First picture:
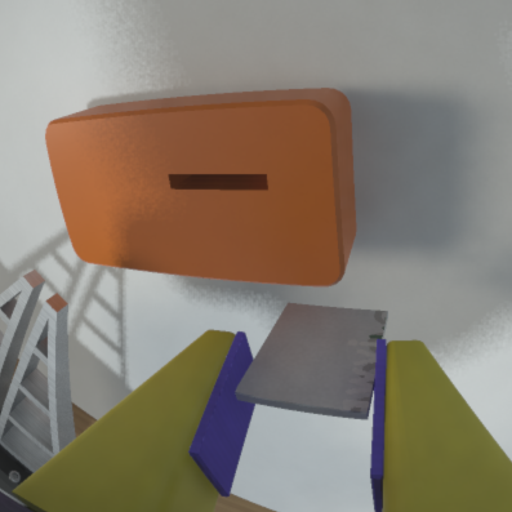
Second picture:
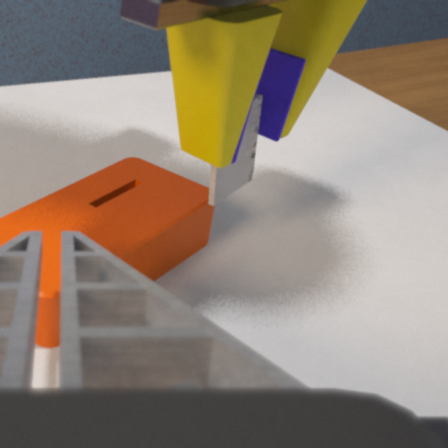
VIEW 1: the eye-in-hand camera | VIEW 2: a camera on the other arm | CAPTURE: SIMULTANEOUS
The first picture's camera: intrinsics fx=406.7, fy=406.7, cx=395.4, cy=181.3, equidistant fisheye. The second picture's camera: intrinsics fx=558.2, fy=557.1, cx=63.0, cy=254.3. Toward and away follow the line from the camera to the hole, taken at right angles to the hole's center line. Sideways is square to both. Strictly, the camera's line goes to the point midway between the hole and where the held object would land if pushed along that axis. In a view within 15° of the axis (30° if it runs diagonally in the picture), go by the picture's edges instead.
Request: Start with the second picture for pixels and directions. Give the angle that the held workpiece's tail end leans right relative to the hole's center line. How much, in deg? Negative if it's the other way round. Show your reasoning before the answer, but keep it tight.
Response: Leading end at (231, 191)
10 mm back along its center line: (233, 166)
If it were straight, that would be at (235, 166)
The difference has a component of 2.5 px left
At about 2.99 px/mm, that's 2.5 / 2.99 = 0.8 mm
Its tail end leans asin(0.8 / 10) = 5° that way, so its leading end points right
So: -5
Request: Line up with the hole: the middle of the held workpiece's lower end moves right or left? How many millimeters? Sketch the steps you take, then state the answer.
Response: Leading end at (231, 191), hole at (116, 192)
Gap along the axis ≈ 2.7 mm
Pushed straight in, it lands at (229, 198)
Its miss has a component of 113.0 px right
Scale that way ≈ 2.8 px/mm
Offset = 113.0 / 2.8 = 40.4 mm
So: Left, 40.4 mm
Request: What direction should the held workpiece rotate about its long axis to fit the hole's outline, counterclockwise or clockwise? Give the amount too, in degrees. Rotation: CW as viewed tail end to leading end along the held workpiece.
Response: Counterclockwise, 1°
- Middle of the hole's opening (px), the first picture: (215, 181)
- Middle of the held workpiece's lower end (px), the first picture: (337, 310)
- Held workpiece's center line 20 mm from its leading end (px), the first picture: (315, 365)
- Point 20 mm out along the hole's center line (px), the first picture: (169, 218)
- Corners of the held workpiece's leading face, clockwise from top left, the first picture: (288, 302), (387, 310), (388, 317), (289, 309)
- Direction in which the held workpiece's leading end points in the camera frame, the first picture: [0.09, -0.27, 0.96]
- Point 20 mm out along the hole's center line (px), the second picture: (119, 142)
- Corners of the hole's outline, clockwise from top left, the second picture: (88, 203), (135, 179), (143, 182), (95, 207)
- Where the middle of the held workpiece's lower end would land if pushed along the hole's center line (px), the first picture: (338, 303)
